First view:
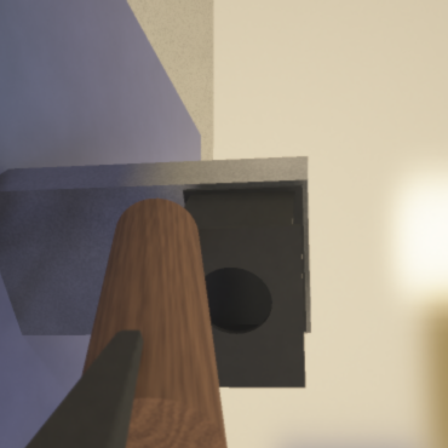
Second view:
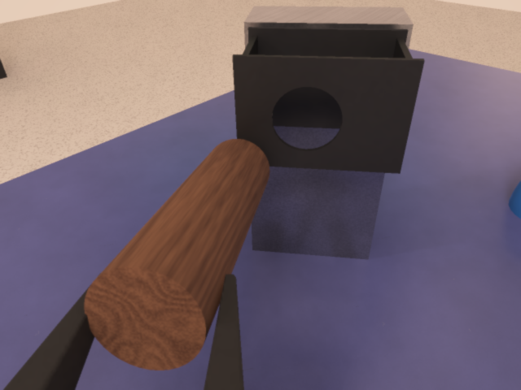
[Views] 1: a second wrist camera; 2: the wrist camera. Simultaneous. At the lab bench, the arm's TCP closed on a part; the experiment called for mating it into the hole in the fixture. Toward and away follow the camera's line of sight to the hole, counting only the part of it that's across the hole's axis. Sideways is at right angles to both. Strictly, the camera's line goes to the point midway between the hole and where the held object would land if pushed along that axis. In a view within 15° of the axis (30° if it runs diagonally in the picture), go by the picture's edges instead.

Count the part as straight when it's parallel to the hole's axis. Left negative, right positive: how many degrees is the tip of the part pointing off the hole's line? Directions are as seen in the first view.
-11°

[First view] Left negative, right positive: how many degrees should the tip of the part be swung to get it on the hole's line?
11°

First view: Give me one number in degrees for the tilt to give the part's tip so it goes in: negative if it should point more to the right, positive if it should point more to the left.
-11°

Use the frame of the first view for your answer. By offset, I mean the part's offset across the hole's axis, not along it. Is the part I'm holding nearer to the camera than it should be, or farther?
It's nearer than it should be.

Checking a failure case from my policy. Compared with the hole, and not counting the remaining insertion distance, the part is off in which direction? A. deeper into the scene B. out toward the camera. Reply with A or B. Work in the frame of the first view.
B

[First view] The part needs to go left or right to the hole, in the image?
Right

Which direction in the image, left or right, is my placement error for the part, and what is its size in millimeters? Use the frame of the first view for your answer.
Left, 37.3 mm

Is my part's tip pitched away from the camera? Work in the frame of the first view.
Yes.

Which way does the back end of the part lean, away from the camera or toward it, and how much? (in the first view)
Toward the camera, 7 degrees.

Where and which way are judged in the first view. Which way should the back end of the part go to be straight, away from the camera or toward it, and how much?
Away from the camera, 7 degrees.
